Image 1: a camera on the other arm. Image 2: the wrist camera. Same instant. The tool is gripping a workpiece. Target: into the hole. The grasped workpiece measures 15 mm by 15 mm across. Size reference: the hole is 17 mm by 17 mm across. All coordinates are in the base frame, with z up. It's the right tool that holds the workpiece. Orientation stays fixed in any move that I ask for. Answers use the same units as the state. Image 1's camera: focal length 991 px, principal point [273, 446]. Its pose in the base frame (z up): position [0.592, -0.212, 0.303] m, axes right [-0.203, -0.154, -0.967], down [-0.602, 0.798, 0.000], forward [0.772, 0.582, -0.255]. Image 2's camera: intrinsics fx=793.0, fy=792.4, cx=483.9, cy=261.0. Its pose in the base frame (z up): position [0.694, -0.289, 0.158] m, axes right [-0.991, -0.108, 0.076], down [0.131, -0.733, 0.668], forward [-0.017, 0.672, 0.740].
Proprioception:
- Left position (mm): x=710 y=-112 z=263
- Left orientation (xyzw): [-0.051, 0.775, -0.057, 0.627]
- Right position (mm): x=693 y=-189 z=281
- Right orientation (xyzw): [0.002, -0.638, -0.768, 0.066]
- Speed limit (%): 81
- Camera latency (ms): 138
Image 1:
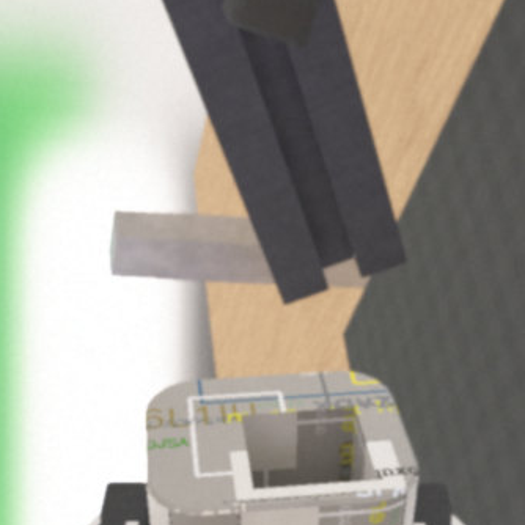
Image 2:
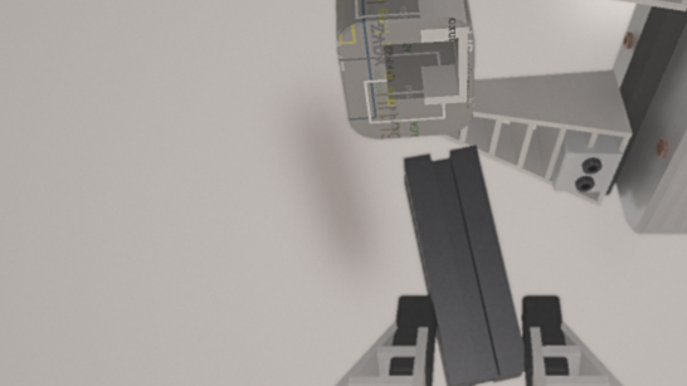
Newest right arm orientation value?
[0.002, -0.638, -0.768, 0.066]
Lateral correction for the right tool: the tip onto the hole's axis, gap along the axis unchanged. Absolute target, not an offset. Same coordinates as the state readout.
x=694 y=-189 z=283
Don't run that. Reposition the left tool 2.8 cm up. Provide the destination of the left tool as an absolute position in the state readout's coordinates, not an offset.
x=710 y=-112 z=291
